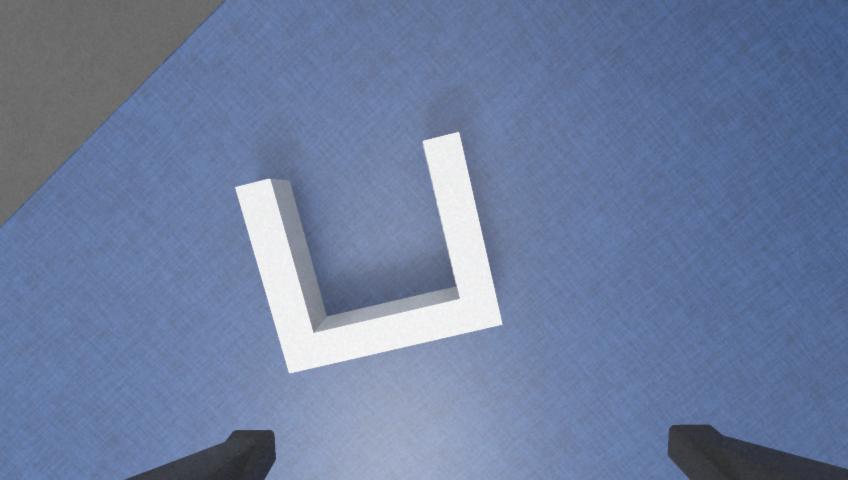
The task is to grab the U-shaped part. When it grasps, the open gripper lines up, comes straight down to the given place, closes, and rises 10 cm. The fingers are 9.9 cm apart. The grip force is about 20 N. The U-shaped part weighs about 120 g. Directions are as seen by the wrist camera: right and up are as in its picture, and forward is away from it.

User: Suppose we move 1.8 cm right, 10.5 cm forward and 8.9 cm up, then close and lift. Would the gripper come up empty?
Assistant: No.

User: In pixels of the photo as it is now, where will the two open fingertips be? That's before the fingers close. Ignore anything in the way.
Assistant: [385, 169] and [579, 165]

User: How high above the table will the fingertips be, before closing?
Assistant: 1.5 cm

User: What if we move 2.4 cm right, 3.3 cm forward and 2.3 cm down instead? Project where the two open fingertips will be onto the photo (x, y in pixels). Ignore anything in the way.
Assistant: [383, 463] and [680, 460]

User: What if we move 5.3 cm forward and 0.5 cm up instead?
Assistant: [326, 362] and [584, 358]

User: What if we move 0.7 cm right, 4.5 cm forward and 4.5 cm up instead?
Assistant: [340, 260] and [612, 256]
